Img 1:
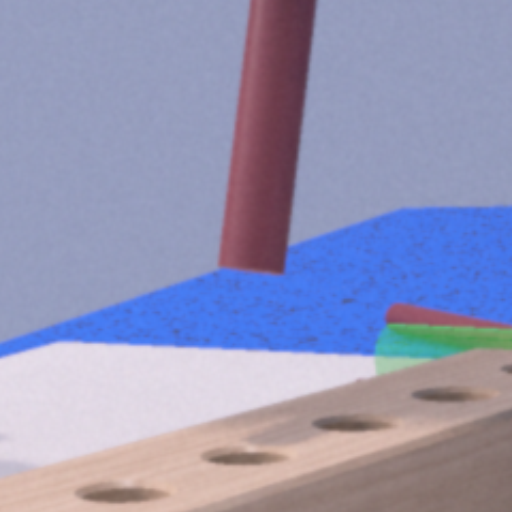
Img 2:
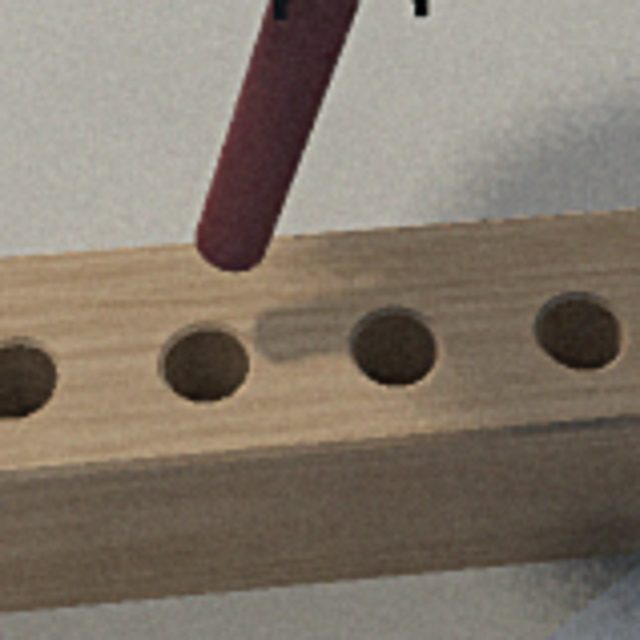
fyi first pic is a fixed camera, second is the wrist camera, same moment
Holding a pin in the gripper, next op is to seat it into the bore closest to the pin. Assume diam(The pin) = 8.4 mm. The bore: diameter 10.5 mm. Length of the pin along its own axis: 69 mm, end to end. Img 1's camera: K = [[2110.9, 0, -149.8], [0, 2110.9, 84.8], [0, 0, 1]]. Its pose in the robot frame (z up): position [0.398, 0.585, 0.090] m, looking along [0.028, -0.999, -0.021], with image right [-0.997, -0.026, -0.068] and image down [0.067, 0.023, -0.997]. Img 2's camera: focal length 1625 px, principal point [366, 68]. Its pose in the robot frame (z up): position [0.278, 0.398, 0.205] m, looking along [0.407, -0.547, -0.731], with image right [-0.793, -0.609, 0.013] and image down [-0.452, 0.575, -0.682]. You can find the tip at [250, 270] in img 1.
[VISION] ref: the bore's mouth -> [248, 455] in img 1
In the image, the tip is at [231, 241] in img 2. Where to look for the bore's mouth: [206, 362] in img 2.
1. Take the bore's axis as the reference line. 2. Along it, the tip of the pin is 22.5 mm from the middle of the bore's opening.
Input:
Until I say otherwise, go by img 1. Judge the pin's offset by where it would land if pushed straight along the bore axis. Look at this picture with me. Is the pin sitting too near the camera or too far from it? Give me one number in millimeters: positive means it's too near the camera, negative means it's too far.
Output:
-4 mm

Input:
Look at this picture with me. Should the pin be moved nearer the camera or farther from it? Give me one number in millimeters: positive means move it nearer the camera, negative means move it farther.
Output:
+4 mm

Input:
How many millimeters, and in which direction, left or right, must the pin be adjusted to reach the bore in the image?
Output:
2 mm, left

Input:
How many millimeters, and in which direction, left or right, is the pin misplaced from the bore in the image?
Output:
2 mm, right
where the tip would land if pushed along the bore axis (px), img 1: [262, 448]
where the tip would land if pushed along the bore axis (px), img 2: [239, 352]

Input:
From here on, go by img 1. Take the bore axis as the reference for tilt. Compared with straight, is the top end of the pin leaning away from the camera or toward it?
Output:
Away
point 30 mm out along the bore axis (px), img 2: [190, 210]
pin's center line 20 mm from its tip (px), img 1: [269, 114]
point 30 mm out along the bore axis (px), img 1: [233, 215]
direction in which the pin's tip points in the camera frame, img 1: [-0.14, 0.98, -0.11]

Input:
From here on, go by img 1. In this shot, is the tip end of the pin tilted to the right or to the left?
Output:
It's tilted to the left.

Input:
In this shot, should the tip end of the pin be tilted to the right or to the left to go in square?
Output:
It should be tilted to the right.

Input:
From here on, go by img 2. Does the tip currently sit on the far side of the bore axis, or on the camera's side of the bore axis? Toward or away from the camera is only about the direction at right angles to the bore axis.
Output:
far side
